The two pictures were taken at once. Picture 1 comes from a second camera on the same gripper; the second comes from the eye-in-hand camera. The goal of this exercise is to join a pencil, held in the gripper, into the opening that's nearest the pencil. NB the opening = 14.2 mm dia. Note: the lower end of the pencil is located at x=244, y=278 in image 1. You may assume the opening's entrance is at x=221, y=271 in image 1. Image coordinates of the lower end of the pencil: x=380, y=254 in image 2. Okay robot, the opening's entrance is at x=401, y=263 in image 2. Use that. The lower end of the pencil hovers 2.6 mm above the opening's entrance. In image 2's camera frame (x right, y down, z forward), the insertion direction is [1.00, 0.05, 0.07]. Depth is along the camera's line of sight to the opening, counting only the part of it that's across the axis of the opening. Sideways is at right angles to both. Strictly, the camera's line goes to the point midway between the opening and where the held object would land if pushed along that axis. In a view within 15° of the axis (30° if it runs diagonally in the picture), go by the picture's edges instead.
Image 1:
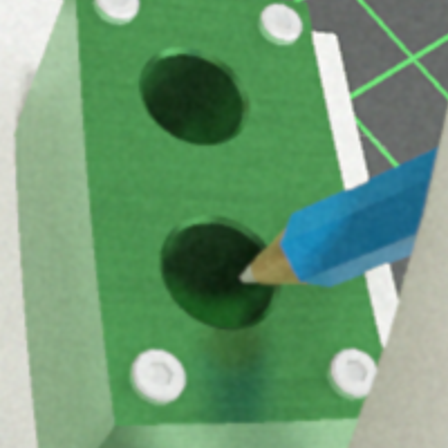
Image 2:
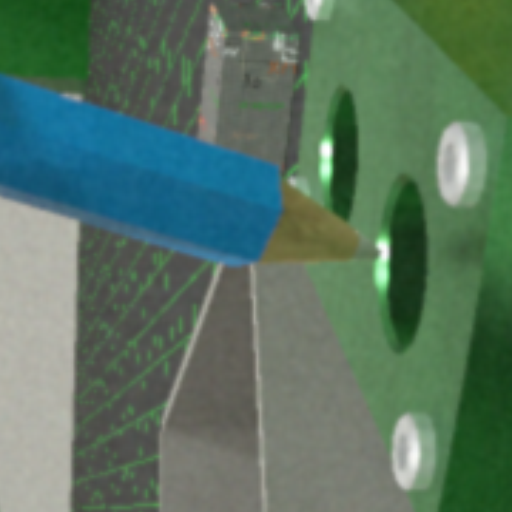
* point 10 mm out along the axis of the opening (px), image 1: x=248, y=233
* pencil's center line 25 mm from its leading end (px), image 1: x=392, y=216
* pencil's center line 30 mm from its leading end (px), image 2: x=48, y=152
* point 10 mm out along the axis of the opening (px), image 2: x=286, y=261
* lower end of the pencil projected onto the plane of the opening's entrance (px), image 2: x=410, y=254
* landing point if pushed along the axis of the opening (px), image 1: x=237, y=287

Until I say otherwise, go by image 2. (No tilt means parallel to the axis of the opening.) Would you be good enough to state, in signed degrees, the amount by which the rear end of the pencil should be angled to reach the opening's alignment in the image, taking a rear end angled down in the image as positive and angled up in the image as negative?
+13°

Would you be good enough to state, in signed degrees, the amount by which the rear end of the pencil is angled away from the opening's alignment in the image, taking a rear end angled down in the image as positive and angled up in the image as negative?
-13°

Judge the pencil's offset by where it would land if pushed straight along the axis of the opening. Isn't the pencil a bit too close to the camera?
Yes

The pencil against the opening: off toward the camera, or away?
toward the camera

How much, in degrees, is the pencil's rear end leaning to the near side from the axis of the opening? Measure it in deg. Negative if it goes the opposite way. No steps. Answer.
16

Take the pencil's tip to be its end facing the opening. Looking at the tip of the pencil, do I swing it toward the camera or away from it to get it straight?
Toward

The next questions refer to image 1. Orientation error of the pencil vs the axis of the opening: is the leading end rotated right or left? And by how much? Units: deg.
left, 20°
